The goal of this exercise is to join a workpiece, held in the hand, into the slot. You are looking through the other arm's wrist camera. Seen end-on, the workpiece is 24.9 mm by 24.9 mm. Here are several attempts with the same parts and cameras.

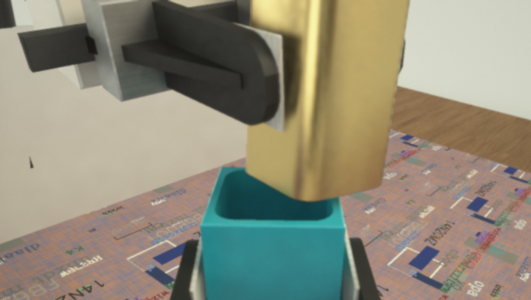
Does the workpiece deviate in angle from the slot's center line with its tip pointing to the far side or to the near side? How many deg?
near side, 6 deg
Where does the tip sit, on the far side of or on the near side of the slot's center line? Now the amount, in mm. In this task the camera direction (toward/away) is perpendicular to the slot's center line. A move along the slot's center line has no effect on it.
far side, 2.0 mm
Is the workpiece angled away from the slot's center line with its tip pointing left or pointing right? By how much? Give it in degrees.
left, 3 deg

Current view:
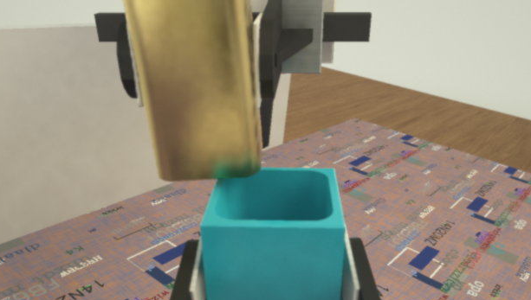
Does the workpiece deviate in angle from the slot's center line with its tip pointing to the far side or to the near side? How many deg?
0 deg
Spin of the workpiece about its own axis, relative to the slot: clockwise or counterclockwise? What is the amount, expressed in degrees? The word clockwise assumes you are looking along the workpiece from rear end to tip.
counterclockwise, 3 deg
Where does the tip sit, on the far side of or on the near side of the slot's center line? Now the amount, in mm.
far side, 15.8 mm
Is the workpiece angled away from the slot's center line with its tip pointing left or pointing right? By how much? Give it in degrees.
right, 3 deg

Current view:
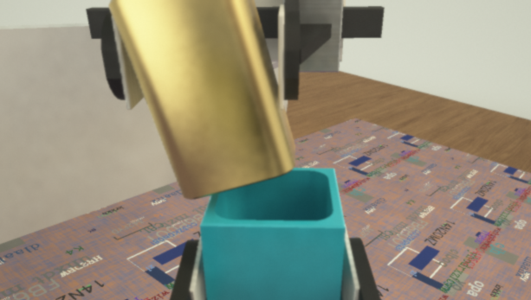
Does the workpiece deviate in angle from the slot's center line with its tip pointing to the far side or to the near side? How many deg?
near side, 8 deg
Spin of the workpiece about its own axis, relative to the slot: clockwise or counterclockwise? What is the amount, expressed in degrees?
counterclockwise, 1 deg
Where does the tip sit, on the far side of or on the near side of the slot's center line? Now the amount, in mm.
far side, 1.2 mm
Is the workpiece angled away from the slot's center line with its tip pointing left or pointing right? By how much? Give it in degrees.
right, 16 deg

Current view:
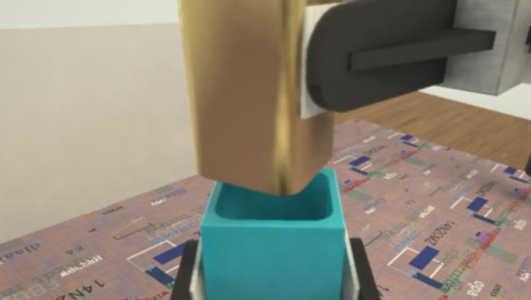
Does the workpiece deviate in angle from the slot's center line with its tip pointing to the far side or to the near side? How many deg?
far side, 3 deg
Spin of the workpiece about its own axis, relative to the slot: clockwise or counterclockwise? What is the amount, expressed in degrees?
clockwise, 25 deg
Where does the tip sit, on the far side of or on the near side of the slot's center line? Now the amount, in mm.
far side, 0.2 mm
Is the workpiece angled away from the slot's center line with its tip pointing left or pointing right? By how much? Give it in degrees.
0 deg

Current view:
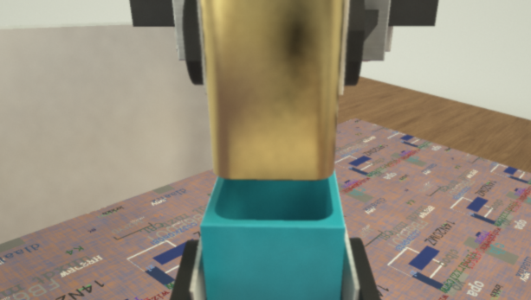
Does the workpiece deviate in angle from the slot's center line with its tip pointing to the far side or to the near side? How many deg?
0 deg
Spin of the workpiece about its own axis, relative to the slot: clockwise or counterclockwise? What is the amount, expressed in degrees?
0 deg
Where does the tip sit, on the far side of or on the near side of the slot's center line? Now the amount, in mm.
0.0 mm
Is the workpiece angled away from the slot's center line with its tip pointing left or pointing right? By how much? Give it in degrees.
0 deg

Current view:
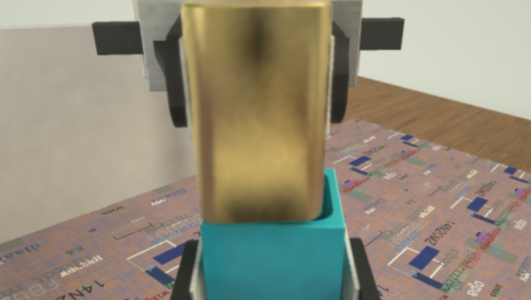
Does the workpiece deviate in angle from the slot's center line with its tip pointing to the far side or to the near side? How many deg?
0 deg
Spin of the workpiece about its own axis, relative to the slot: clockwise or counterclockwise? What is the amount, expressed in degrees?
counterclockwise, 6 deg
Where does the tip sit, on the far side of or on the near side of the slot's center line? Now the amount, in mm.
near side, 4.7 mm
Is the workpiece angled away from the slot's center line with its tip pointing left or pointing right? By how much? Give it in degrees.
0 deg

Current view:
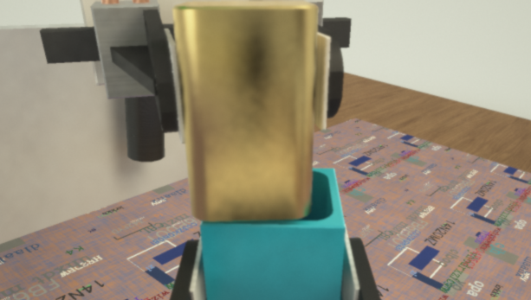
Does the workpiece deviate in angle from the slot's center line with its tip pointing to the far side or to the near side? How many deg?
near side, 2 deg
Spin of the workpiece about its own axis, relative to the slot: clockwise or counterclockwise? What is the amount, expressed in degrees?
counterclockwise, 5 deg
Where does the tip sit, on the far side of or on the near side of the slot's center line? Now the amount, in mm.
near side, 2.9 mm
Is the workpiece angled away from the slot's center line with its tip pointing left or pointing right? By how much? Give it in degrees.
0 deg

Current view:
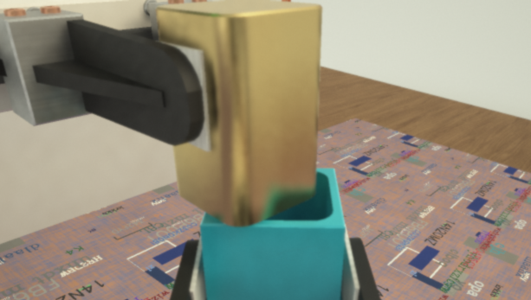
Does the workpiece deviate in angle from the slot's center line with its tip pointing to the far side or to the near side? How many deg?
0 deg
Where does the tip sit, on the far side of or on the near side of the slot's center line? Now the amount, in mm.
near side, 0.4 mm
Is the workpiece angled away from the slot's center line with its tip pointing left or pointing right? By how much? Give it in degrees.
0 deg
